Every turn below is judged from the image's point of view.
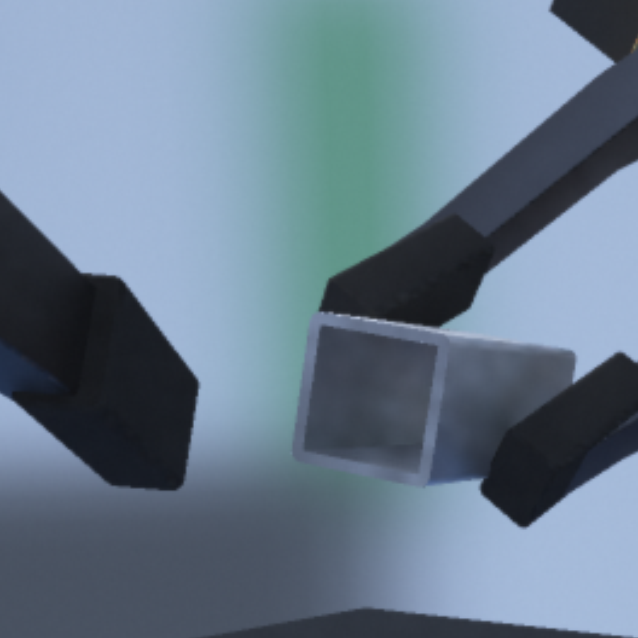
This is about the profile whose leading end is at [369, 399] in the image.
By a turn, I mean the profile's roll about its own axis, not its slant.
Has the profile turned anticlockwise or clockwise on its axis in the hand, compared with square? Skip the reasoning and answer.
anticlockwise
